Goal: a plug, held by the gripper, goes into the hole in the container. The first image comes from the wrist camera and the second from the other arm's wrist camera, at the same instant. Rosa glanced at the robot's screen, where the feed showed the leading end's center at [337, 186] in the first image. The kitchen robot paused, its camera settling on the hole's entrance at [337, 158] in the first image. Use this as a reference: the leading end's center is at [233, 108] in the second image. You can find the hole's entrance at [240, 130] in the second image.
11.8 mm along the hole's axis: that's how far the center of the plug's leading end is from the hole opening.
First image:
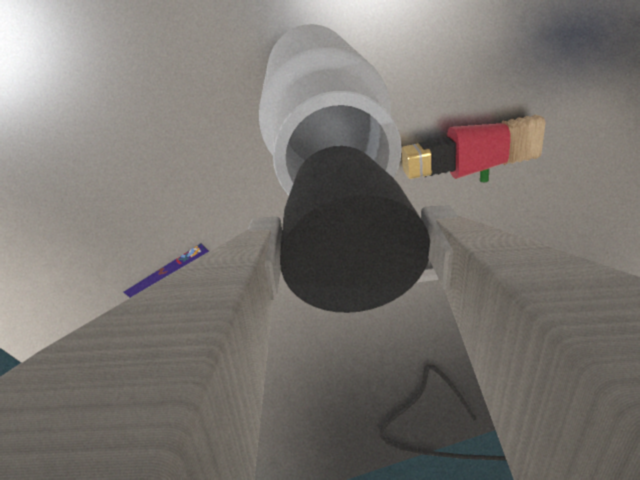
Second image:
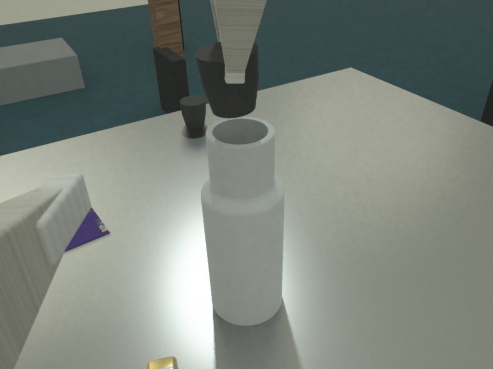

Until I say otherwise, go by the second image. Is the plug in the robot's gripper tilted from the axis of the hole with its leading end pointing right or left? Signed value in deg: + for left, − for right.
-4
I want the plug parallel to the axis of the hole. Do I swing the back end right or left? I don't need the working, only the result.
Right
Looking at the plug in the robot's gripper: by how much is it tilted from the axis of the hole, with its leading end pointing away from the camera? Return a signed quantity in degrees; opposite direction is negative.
1
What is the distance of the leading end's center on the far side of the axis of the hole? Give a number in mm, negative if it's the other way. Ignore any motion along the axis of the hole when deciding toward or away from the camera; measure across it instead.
1.4
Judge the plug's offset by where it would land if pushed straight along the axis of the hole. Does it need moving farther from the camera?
No.
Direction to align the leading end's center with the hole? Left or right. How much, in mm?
2.7 mm right
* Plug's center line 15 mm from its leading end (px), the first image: [345, 220]
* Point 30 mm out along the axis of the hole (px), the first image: [354, 212]
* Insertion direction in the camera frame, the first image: [-0.07, -0.53, 0.84]
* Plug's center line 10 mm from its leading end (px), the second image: [231, 89]
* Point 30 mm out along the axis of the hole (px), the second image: [237, 72]
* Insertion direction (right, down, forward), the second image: [0.03, 0.83, 0.56]
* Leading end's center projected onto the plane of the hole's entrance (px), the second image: [234, 129]
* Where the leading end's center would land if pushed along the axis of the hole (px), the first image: [332, 167]
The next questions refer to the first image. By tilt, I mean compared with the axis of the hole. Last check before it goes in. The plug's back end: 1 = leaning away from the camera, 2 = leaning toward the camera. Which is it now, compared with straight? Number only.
1
